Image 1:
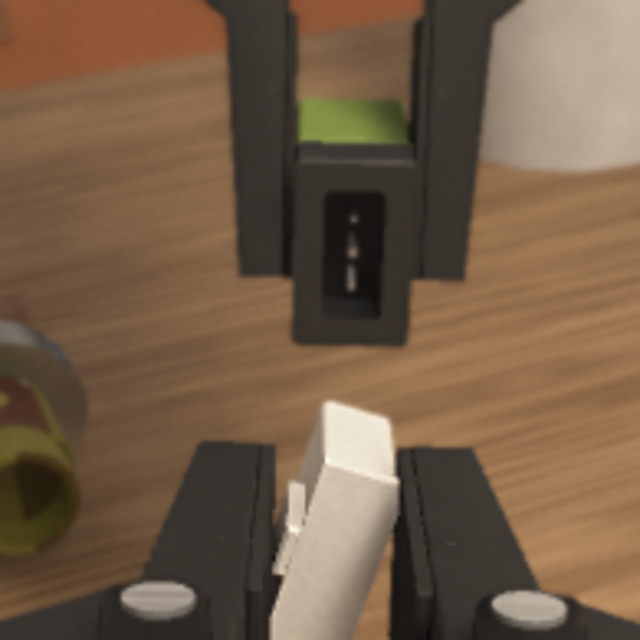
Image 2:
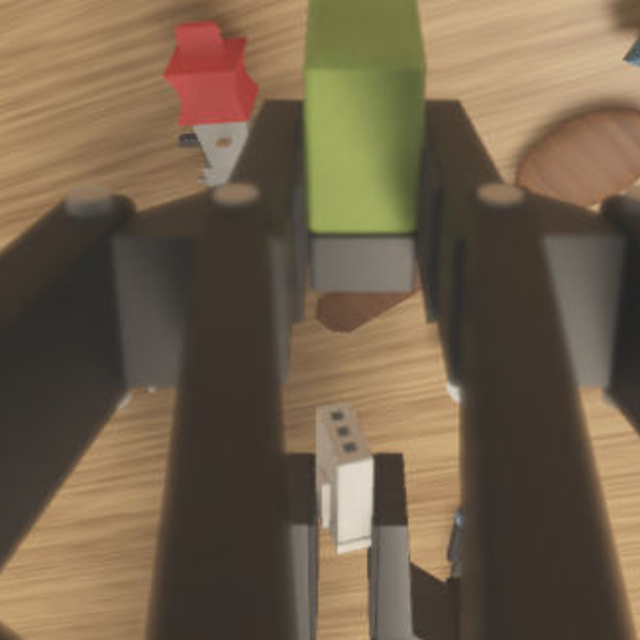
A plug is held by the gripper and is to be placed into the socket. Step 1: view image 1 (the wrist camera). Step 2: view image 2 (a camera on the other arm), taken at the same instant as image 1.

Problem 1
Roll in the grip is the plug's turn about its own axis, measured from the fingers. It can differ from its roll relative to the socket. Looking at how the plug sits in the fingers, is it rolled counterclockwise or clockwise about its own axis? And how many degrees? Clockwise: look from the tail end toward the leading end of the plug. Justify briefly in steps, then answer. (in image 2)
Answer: Across its leading end, its midline runs from [326, 435] to [361, 427]
Square in the fingers, that would run from [325, 431] to [361, 431]
So it's rolled about 17° clockwise
=> 17° clockwise
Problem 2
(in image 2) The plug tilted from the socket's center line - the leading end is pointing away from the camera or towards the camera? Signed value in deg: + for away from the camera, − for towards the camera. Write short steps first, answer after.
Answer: Leading end at [343, 431]
20 mm back along its center line: [343, 509]
If it were straight, that would be at [343, 501]
The difference has a component of 8.3 px towards the camera
At about 4.38 px/mm, that's 8.3 / 4.38 = 1.9 mm
Its tail end leans asin(1.9 / 20) = 5° that way, so its leading end points away from the camera
=> +5
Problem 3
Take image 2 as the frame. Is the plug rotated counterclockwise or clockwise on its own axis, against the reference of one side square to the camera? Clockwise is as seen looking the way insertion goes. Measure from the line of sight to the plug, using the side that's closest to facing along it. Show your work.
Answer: Across its leading end, its midline runs from [326, 435] to [361, 427]
Square to the camera, that would run from [325, 431] to [361, 431]
So it's rolled about 17° clockwise
=> Clockwise
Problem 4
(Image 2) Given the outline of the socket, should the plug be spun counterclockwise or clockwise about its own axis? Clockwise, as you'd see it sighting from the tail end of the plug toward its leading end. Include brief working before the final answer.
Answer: Across its leading end, its midline runs from [326, 435] to [361, 427]
Matched to the socket, that would run from [325, 431] to [361, 431]
So it's rolled about 17° clockwise
=> Counterclockwise
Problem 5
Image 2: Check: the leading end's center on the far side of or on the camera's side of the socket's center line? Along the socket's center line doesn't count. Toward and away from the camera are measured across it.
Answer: Far side
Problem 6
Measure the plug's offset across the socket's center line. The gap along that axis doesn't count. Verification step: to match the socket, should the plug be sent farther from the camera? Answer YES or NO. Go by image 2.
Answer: NO
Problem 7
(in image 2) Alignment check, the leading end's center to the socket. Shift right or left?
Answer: Right
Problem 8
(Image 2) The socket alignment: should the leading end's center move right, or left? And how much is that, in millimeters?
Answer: 2.7 mm right
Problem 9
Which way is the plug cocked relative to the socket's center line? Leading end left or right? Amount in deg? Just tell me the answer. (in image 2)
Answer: 0°
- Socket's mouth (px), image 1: [352, 256]
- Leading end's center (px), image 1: [332, 482]
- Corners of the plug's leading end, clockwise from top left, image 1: [324, 398], [391, 419], [339, 563], [274, 543]
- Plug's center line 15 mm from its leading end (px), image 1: [333, 539]
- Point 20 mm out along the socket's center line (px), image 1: [356, 309]
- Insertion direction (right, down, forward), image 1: [0.02, -0.44, 0.90]
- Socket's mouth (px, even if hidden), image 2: [361, 239]
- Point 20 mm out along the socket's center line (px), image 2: [360, 338]
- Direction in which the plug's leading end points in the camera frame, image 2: [0.00, -0.88, -0.48]
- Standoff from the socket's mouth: 50.3 mm
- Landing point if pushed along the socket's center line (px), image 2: [343, 210]
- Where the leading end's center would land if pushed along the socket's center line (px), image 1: [329, 312]
